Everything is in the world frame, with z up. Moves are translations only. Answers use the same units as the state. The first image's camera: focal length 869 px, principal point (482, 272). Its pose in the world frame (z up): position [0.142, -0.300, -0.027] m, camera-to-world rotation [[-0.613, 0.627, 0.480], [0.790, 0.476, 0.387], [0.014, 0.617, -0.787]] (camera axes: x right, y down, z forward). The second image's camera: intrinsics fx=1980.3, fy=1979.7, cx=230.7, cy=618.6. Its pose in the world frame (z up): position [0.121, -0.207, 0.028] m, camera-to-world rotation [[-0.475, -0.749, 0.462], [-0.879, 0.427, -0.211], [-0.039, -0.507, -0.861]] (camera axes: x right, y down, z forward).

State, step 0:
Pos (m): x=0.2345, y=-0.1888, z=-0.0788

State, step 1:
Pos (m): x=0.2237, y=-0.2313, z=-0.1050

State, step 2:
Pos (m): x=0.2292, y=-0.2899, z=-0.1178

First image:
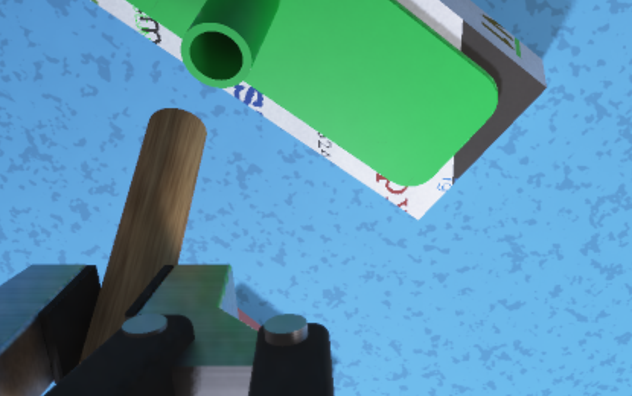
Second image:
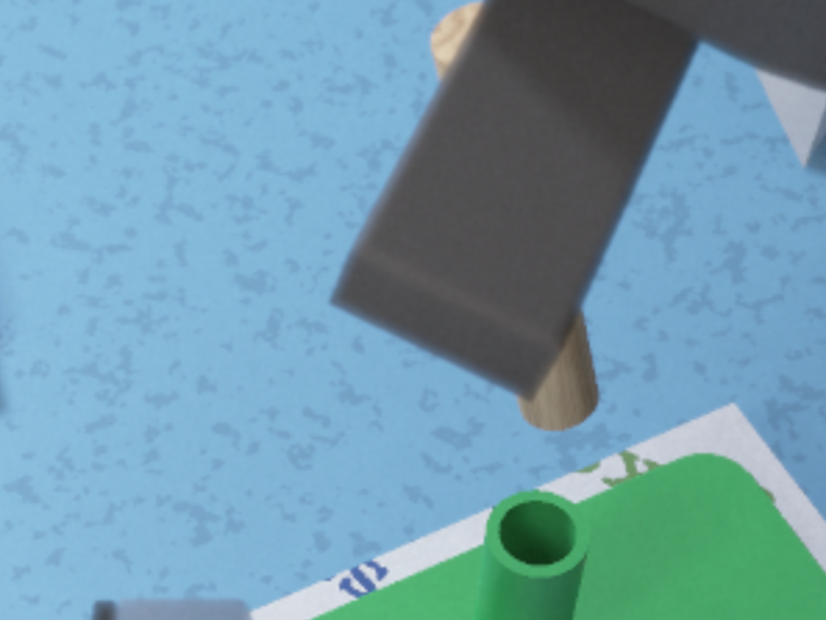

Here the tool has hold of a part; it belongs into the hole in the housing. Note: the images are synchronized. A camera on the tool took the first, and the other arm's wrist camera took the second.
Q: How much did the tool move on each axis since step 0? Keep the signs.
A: x=-0.0053, y=-0.1011, z=-0.0390
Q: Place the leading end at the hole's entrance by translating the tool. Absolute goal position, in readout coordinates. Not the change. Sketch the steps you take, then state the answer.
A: Now at x=0.2292, y=-0.2899, z=-0.1178
Move by x=-0.0002, y=-0.0001, z=-0.0270
x: 0.2292 - 0.0002 = 0.2290
y: -0.2899 - 0.0001 = -0.2900
z: -0.1178 - 0.0270 = -0.1448
Answer: x=0.2290, y=-0.2900, z=-0.1448
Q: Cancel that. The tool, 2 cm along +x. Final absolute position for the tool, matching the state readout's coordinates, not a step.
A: x=0.2492, y=-0.2899, z=-0.1178
